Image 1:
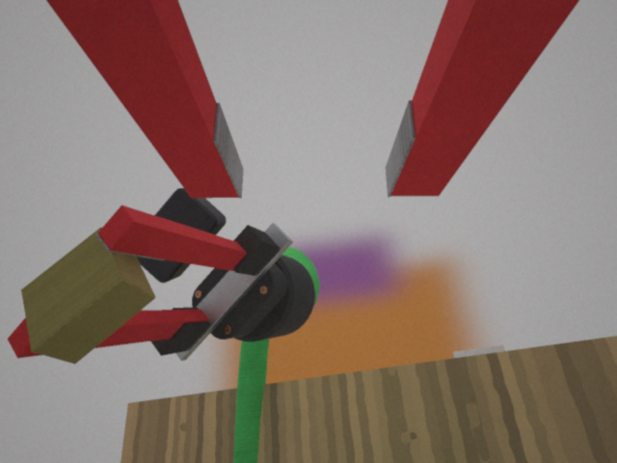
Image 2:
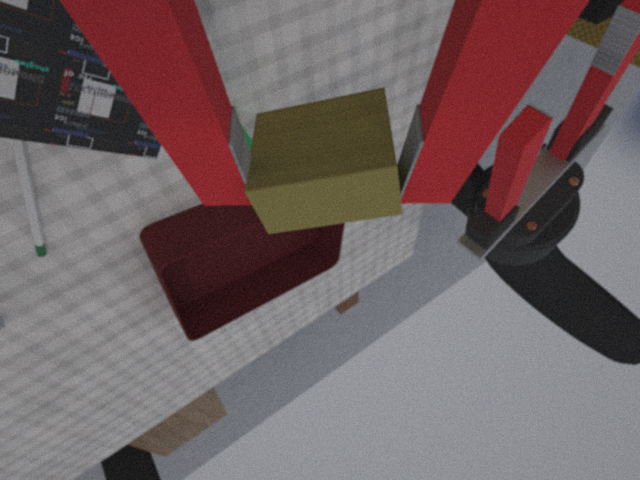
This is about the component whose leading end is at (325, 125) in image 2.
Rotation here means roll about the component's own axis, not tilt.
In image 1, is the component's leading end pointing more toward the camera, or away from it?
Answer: Toward

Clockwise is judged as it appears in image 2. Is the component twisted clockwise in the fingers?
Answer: No

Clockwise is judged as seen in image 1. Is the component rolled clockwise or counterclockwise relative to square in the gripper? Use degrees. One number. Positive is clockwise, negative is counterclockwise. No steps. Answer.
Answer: 12

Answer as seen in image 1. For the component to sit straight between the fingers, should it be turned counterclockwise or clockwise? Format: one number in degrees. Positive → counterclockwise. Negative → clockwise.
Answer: 12

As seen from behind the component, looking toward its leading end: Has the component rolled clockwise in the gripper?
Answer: No
